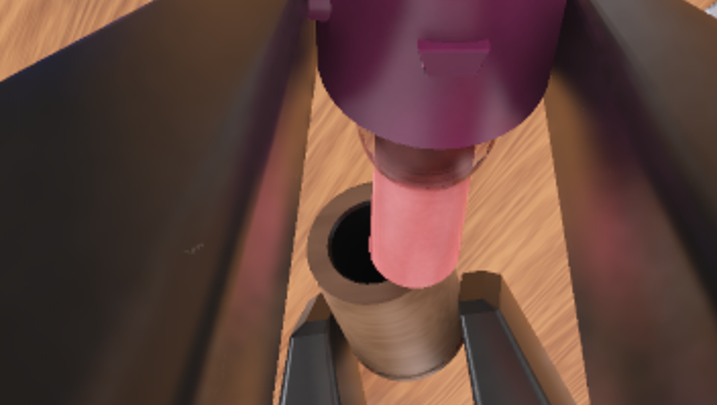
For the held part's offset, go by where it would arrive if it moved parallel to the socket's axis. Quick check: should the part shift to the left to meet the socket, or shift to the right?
It should shift to the left.

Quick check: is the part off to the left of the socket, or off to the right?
It's off to the right.

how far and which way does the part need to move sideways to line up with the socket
4 mm left

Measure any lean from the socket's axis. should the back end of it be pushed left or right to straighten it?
left

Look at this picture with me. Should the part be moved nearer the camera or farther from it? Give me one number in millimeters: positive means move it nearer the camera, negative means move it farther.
-5 mm
